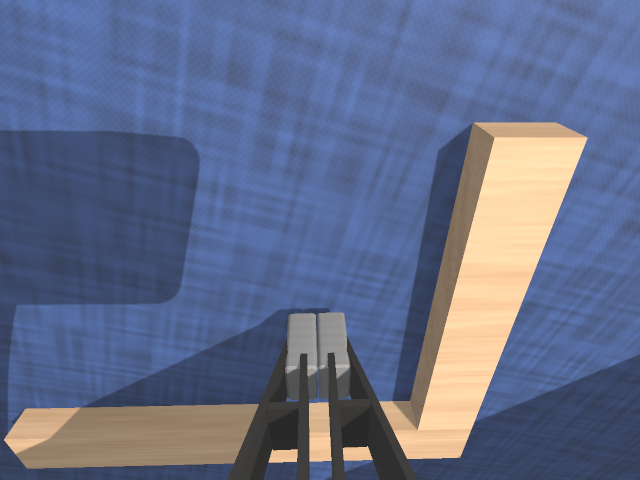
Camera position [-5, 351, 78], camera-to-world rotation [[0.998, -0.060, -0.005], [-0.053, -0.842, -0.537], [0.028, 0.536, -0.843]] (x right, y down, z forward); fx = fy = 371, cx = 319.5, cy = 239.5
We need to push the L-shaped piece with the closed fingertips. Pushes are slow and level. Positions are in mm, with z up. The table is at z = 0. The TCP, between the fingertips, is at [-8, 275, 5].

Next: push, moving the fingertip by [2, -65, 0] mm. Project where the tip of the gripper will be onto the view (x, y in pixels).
[332, 453]

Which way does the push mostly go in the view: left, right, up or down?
down

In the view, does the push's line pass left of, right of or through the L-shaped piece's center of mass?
Through it

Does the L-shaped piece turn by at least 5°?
No.
